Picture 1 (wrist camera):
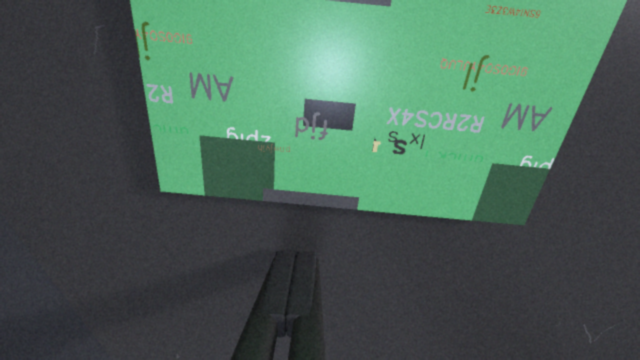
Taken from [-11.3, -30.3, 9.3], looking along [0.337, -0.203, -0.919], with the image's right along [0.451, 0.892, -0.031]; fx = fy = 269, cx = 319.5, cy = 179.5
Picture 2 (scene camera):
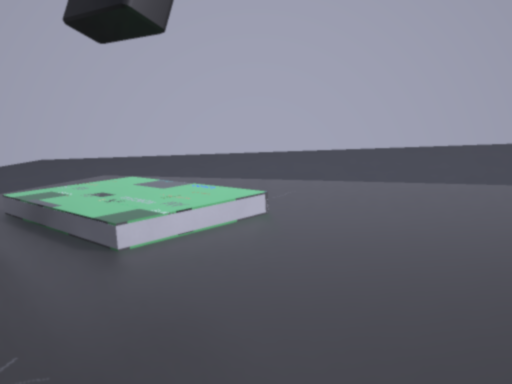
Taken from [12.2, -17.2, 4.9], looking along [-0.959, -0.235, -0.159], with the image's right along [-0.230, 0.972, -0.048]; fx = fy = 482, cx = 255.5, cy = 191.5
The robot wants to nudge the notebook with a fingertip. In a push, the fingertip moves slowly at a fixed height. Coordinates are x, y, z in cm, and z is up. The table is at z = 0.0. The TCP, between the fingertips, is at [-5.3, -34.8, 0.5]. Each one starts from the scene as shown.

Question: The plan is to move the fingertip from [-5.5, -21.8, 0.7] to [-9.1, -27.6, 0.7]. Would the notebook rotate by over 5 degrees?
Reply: No.

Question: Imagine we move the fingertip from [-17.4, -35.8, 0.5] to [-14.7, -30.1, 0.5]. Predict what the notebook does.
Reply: It slides, and turns clockwise by about 20° (seen from above).

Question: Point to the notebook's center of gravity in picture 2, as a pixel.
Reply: [127, 203]

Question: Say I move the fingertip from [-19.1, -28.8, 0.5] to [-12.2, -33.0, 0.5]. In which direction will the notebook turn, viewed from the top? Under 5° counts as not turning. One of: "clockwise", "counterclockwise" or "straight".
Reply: counterclockwise

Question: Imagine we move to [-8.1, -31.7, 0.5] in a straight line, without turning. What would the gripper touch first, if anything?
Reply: The notebook

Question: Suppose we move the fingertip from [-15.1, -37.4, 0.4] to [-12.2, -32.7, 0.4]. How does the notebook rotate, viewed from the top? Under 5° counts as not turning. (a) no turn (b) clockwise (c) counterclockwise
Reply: a

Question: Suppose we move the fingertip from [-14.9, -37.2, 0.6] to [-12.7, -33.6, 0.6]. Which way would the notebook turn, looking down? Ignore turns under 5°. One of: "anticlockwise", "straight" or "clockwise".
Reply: straight

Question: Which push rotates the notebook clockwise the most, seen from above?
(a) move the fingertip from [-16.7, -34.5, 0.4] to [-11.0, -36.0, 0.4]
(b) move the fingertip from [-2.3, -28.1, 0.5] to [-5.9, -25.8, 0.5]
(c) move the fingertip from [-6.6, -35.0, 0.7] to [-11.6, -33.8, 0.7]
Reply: (c)
